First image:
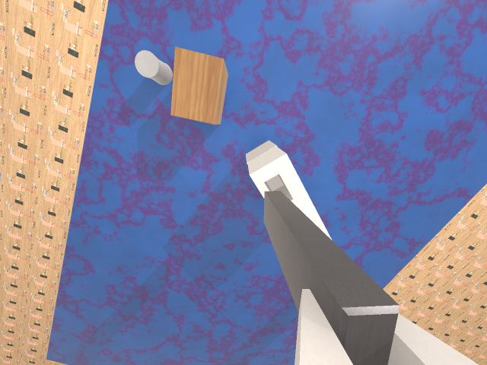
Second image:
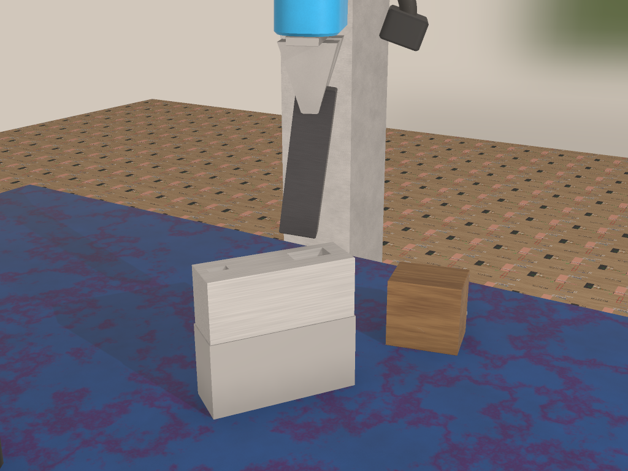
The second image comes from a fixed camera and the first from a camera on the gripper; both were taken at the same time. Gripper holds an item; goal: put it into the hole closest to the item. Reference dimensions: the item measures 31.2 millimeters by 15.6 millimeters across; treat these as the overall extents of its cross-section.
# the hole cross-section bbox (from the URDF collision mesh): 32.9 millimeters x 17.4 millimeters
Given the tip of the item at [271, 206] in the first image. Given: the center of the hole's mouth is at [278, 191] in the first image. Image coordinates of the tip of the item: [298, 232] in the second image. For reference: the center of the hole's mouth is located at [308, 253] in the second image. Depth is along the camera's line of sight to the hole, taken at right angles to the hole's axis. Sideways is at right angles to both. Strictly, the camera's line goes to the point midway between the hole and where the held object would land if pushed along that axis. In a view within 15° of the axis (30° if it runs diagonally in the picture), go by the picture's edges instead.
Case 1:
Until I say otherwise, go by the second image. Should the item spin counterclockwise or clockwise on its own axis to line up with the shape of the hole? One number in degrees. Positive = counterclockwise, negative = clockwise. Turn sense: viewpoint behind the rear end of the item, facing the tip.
31

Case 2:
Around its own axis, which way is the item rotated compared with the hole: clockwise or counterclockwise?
Clockwise

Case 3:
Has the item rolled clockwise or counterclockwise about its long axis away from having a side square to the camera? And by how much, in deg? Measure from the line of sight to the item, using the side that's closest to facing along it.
5 degrees clockwise

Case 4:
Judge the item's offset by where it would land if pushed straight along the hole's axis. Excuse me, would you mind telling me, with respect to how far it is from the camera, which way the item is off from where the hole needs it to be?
Too far from the camera

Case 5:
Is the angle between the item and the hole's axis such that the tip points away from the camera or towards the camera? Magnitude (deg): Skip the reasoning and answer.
3 degrees away

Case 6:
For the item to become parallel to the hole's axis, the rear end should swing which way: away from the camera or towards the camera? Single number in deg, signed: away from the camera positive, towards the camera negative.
3

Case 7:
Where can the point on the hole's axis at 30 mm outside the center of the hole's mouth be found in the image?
[308, 219]

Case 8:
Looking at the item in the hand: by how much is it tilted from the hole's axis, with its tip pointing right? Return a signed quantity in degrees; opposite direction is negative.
-7

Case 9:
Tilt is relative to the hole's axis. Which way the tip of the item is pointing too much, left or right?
It points too much to the left.

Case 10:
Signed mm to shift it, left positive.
-8.7 mm

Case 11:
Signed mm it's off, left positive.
8.7 mm

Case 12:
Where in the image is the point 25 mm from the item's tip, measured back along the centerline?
[301, 205]

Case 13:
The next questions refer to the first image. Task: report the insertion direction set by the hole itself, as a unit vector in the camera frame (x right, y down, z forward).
[-0.01, -0.33, 0.94]

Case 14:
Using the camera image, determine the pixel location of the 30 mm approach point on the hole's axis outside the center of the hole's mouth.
[285, 203]

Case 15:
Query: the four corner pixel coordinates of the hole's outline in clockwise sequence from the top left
[264, 182], [279, 173], [293, 199], [278, 207]

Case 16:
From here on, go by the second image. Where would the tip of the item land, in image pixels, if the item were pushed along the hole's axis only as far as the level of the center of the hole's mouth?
[298, 249]

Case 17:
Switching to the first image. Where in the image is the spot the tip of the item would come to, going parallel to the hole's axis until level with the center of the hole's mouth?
[269, 199]

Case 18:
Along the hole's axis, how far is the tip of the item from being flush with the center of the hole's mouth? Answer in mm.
14.7 mm

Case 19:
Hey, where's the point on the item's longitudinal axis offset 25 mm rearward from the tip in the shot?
[277, 216]

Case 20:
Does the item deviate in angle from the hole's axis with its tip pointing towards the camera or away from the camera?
Away
